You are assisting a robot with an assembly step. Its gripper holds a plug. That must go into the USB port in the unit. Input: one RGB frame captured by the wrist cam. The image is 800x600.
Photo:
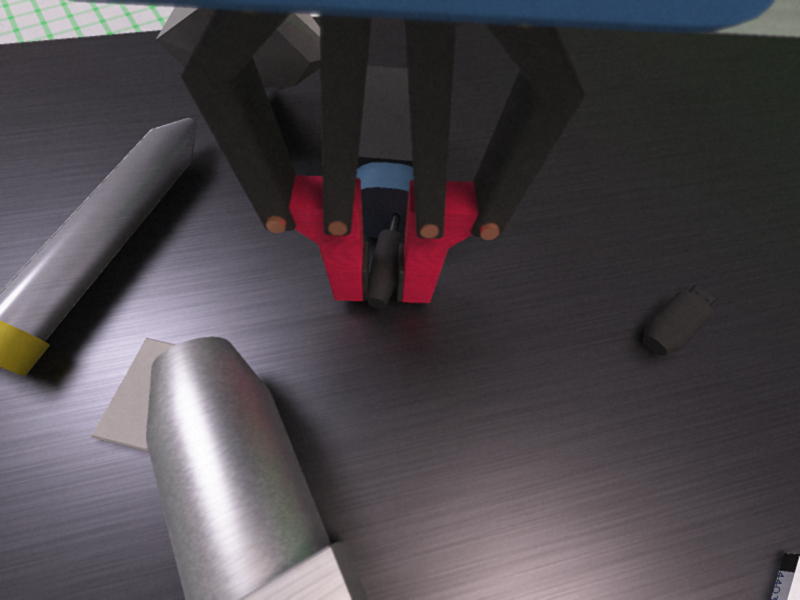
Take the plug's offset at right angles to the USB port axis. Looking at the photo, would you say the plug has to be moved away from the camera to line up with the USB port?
Yes
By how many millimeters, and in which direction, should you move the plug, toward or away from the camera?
0.9 mm away from the camera
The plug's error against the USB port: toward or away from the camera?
Toward
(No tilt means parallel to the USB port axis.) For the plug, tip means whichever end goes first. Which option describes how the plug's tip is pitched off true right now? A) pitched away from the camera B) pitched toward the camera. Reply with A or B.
B
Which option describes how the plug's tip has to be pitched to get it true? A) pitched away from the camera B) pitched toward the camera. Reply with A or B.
A
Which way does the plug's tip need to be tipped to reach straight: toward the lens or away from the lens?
Away from the lens, by 6°.
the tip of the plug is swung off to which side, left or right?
right
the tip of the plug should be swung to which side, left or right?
left
